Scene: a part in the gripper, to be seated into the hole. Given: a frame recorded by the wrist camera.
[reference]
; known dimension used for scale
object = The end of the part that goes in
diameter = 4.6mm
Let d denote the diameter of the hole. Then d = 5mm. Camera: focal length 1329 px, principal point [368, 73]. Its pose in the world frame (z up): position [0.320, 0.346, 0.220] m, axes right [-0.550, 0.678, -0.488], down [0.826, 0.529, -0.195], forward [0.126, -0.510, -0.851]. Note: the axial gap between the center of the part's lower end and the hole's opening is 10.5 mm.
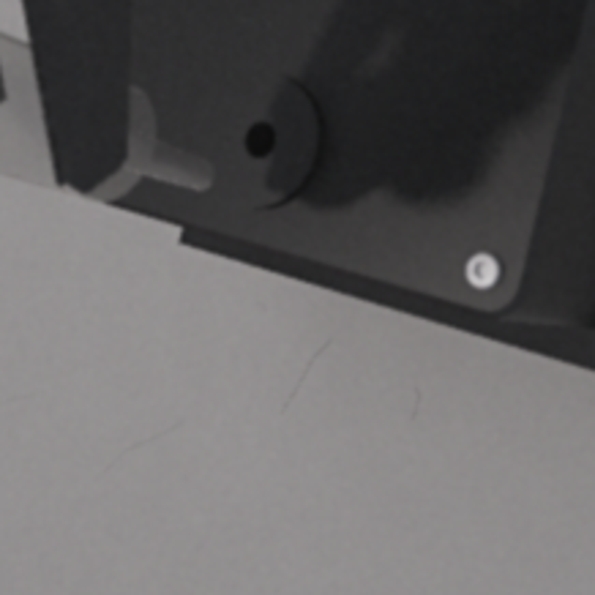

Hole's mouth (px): [260, 140]
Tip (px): [202, 175]
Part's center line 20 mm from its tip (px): [93, 137]
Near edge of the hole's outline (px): [275, 143]
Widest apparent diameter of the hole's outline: 38 px
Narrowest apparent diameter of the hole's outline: 31 px
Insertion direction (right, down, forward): [0.49, 0.19, 0.85]
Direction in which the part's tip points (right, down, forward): [0.51, 0.28, 0.81]
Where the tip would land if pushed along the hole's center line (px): [250, 185]
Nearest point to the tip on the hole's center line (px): [213, 127]

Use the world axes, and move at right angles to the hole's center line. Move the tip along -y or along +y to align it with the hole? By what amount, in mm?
2.6 mm -y

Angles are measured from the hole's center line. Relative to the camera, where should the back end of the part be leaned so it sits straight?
Toward the camera

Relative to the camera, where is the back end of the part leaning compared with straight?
Away from the camera

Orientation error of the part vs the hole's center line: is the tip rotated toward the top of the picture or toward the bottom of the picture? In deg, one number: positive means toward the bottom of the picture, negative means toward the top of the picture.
4.4

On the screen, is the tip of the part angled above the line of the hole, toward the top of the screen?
No

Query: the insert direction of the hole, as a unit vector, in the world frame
[0.00, 0.00, -1.00]

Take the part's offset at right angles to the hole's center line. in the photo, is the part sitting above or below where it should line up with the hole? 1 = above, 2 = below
2

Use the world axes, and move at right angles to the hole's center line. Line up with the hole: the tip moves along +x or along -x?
-x

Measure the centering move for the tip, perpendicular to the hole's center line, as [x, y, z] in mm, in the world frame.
[-5.6, -2.6, 0.0]

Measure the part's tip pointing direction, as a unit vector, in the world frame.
[0.05, 0.08, -1.00]
